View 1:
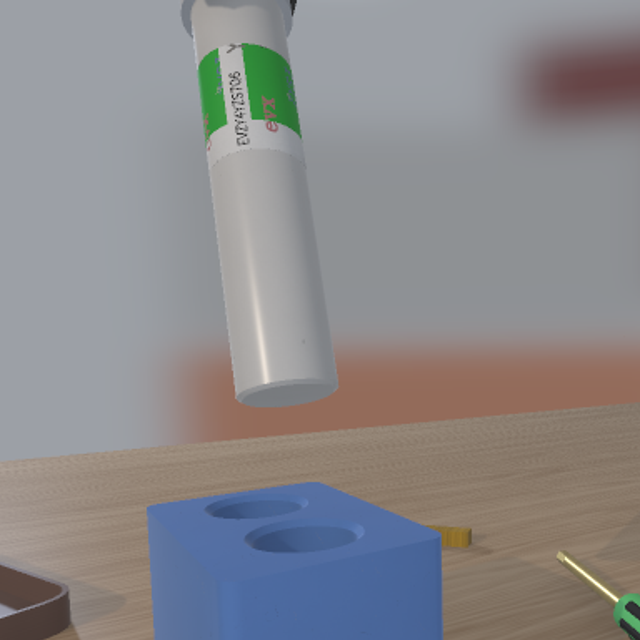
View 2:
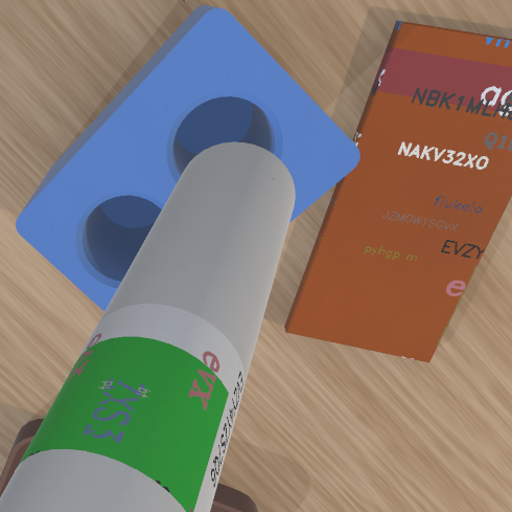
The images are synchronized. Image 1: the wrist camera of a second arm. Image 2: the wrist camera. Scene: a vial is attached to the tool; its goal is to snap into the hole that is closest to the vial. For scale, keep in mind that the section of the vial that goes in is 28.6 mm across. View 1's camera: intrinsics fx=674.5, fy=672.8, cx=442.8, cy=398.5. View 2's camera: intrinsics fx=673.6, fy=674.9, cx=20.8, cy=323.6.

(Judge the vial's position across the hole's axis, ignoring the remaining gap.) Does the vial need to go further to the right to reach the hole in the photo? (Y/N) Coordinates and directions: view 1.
Y
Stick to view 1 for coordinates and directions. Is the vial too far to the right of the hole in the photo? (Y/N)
N
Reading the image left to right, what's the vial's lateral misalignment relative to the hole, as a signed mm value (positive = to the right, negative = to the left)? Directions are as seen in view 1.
-3.1 mm
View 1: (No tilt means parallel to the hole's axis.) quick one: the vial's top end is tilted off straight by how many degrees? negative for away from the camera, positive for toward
-18°
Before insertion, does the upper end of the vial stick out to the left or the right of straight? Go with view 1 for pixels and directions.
left
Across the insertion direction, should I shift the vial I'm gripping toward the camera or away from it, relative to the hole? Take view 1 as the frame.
I should shift it toward the camera.
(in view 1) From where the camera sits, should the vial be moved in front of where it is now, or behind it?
in front
